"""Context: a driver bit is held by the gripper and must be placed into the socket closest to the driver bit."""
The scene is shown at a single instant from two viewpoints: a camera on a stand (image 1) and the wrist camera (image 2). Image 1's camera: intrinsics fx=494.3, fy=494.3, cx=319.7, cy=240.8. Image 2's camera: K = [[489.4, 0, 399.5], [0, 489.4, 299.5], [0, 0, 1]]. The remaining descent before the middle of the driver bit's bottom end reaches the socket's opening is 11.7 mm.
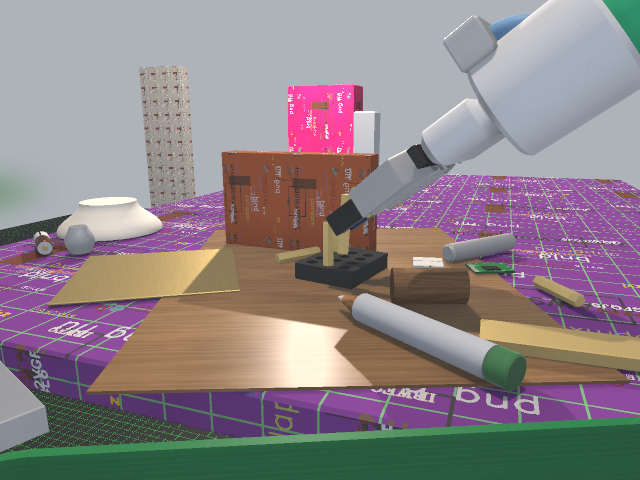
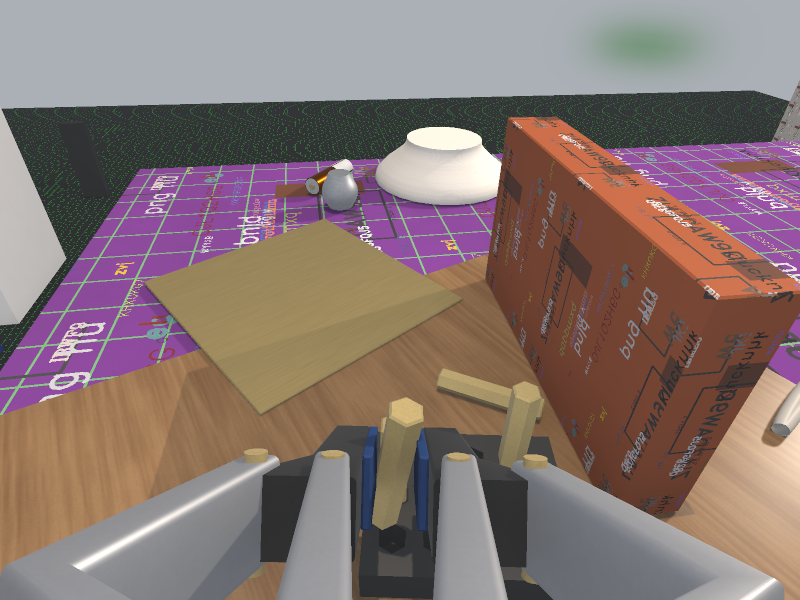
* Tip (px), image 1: [342, 253]
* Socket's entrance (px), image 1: [344, 267]
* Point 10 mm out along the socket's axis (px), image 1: [344, 255]
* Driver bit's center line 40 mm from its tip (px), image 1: [346, 202]
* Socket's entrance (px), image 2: [392, 537]
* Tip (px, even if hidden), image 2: [382, 515]
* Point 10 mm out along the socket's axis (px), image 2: [392, 519]
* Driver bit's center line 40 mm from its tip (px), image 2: [402, 426]
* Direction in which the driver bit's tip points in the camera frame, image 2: [-0.15, 0.80, 0.58]
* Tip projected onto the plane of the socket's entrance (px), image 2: [382, 536]
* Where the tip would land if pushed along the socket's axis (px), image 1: [342, 268]
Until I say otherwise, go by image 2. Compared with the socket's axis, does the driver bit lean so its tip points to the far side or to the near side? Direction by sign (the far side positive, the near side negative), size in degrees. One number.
0
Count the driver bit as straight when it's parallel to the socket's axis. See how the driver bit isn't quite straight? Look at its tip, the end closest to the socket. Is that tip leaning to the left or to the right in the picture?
Left
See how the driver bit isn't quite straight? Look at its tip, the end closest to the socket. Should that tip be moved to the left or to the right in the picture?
Right
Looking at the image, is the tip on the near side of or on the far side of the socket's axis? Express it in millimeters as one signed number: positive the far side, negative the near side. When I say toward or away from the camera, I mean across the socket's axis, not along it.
0.4
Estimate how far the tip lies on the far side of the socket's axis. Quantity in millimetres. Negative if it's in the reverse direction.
0.4
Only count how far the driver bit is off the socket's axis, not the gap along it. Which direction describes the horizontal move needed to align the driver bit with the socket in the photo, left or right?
Right
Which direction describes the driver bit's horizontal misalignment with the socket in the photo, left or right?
Left
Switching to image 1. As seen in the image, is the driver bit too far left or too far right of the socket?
Too far left
